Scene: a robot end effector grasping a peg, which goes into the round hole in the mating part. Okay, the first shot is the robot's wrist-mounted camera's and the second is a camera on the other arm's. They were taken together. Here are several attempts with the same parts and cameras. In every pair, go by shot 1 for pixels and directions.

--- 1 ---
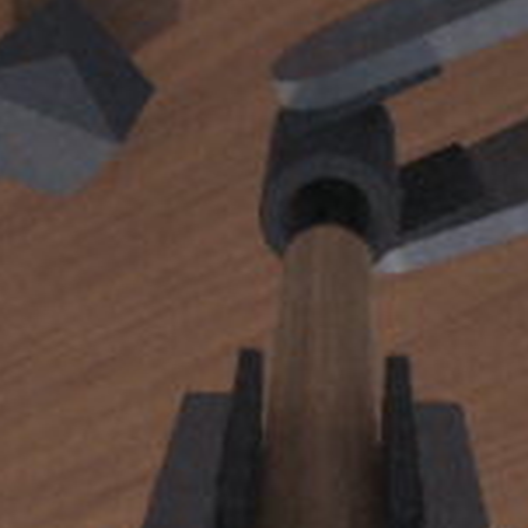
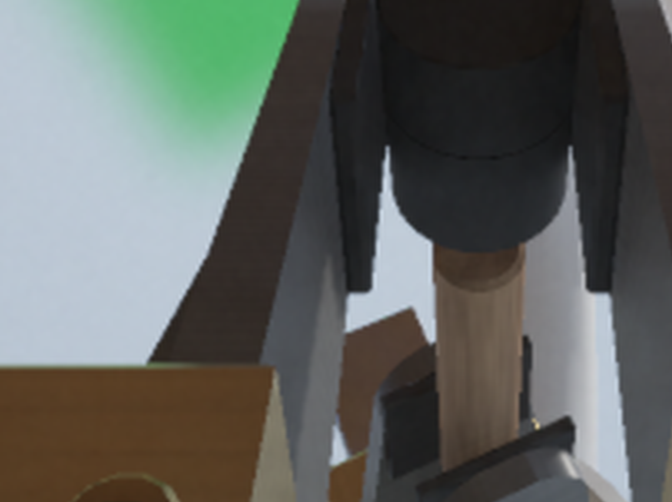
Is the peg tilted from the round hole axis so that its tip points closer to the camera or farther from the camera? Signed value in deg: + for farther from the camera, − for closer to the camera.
0.0
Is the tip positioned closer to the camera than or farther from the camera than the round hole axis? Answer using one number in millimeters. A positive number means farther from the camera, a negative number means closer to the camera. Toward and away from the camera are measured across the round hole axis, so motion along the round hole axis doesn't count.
0.0
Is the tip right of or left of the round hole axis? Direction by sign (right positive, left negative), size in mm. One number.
0.0

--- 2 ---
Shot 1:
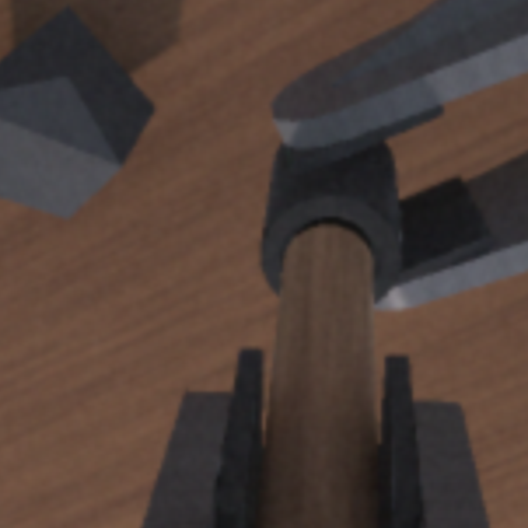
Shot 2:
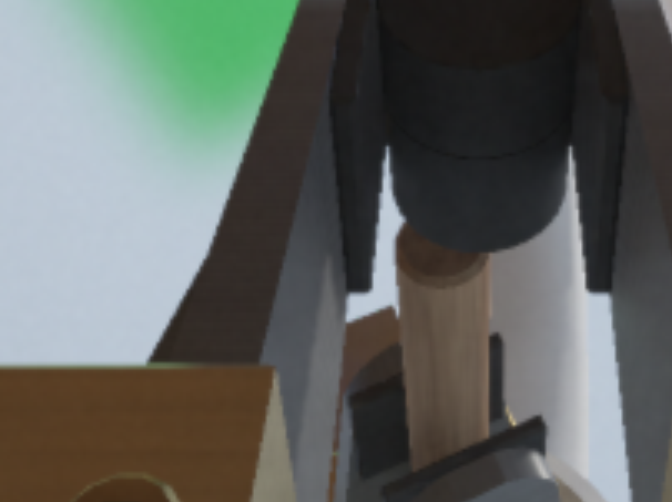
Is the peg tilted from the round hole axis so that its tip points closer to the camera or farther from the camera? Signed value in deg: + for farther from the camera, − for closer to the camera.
0.0
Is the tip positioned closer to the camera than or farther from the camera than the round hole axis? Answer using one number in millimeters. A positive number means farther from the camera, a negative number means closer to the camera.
-3.9
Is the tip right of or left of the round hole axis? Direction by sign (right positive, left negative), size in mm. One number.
-0.3

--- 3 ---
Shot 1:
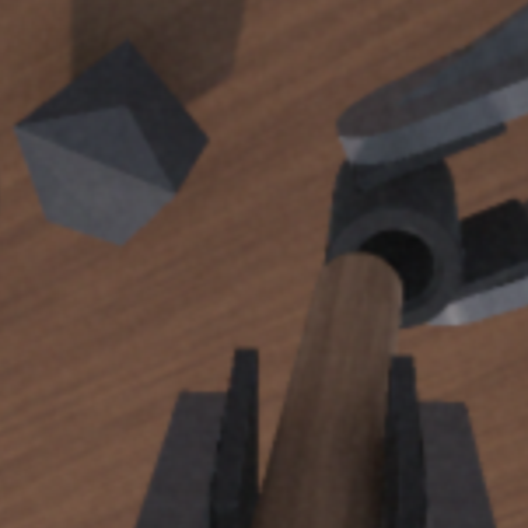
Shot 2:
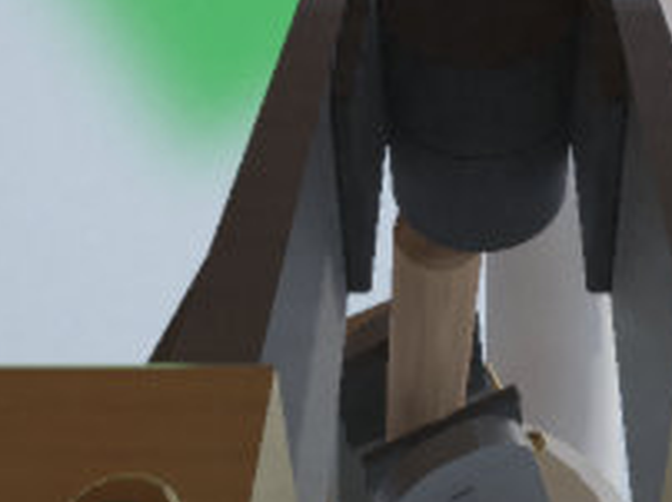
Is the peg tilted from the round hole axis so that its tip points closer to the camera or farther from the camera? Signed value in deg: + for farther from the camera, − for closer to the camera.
3.3
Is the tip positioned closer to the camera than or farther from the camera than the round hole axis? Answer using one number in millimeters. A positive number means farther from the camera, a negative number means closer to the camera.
-2.7
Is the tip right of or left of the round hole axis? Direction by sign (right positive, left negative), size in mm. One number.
-3.9

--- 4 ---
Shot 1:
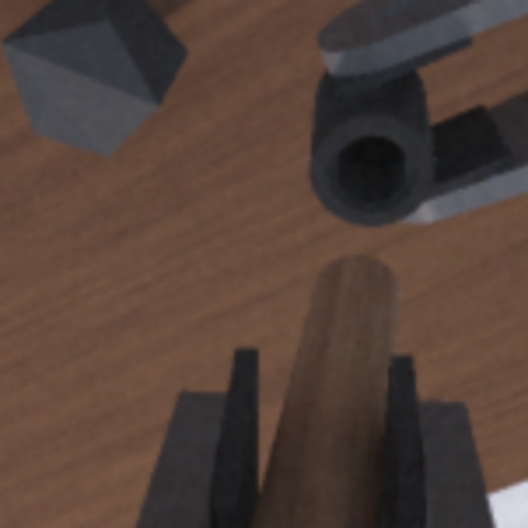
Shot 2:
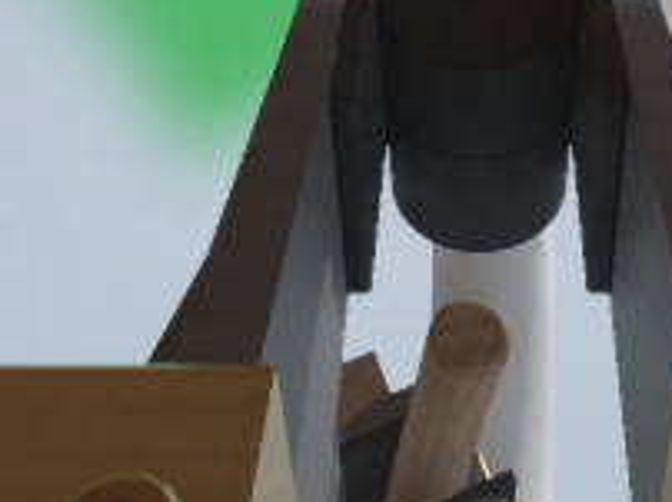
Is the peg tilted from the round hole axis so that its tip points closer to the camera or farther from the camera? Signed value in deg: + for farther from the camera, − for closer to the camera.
8.5
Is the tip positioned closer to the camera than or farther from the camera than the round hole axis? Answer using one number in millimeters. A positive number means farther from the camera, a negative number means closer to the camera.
-0.3
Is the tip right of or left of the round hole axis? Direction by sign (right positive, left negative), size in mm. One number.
-1.9

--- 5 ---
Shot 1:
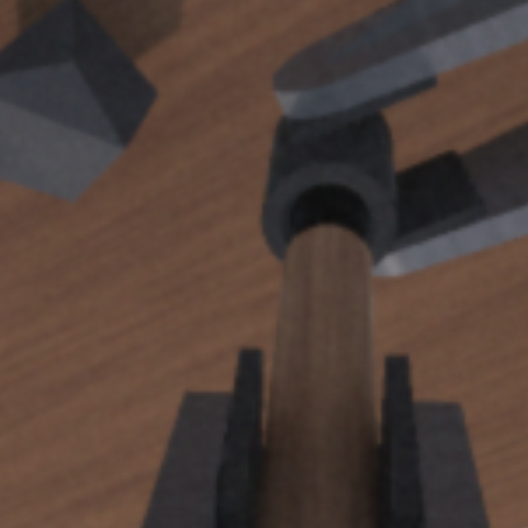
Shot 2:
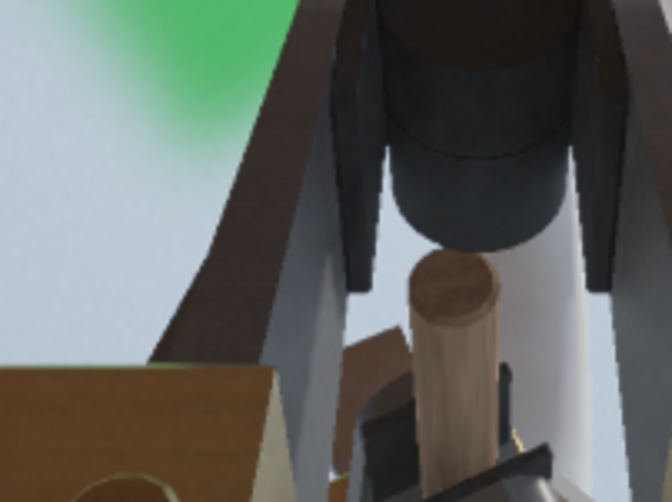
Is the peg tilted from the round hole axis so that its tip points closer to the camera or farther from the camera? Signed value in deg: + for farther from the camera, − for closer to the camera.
0.0
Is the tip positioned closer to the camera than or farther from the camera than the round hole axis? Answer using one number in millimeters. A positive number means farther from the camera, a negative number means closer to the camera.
-2.9
